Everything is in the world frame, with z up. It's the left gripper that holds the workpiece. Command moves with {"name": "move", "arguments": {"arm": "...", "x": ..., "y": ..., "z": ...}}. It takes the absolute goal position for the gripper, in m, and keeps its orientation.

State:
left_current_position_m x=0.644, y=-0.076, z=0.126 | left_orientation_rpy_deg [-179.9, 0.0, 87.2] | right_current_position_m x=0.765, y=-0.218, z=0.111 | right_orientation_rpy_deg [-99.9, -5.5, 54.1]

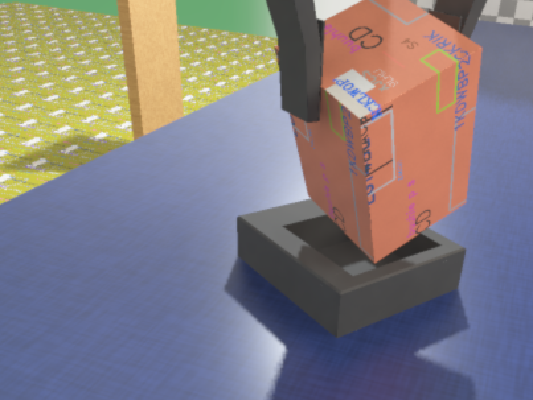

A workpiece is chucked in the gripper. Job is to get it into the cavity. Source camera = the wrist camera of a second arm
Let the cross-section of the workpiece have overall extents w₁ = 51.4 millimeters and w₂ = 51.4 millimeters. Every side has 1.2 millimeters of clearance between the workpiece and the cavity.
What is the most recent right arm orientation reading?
[-99.9, -5.5, 54.1]
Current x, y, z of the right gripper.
x=0.765, y=-0.218, z=0.111
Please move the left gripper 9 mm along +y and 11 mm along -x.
{"name": "move", "arguments": {"arm": "left", "x": 0.633, "y": -0.067, "z": 0.126}}
